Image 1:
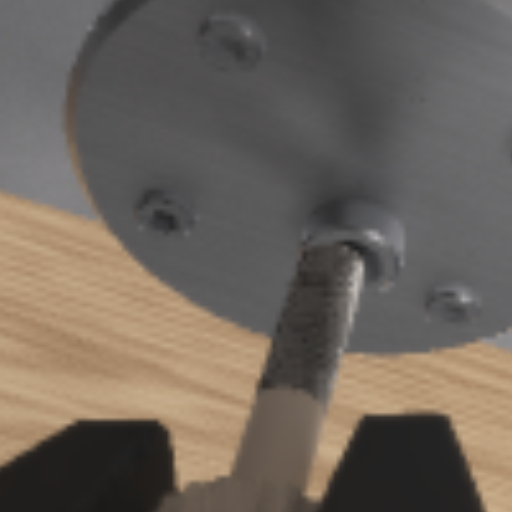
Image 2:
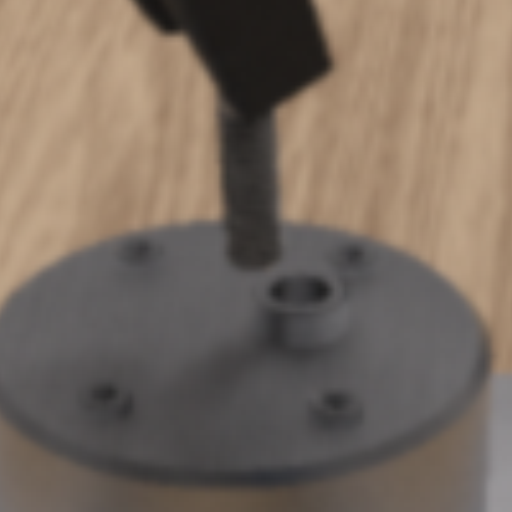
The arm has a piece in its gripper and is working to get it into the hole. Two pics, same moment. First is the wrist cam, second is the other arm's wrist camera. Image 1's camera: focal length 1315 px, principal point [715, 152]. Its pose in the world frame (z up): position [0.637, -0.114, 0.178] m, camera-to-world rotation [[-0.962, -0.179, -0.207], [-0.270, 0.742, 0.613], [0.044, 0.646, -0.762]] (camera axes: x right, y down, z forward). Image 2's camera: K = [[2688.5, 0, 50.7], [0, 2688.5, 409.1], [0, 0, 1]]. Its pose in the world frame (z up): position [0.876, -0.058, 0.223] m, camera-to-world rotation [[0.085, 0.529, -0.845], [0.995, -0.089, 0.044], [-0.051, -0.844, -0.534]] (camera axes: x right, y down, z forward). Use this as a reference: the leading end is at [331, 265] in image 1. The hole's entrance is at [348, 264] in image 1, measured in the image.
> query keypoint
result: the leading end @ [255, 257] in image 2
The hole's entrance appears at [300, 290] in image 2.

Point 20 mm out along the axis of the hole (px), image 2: [299, 111]
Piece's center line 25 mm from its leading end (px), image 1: [266, 488]
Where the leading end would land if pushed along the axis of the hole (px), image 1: [341, 227]
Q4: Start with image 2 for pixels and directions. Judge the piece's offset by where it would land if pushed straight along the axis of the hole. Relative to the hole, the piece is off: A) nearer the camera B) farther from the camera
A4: A
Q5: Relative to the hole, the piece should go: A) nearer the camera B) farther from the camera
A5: B
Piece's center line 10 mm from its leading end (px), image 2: [249, 169]
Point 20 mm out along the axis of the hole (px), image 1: [308, 433]
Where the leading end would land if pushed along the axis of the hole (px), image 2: [255, 300]
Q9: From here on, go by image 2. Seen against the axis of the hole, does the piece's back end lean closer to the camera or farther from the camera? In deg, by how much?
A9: Closer, 2°
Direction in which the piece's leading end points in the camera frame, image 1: [-0.04, -0.61, 0.79]
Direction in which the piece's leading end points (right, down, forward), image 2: [0.10, 0.83, 0.55]
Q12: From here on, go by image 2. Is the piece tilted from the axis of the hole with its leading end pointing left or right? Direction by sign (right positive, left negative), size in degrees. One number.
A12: 2
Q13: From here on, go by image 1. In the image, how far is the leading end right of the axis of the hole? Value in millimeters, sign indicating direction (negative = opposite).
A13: -1.4
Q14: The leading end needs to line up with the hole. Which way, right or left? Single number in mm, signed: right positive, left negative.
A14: 1.4
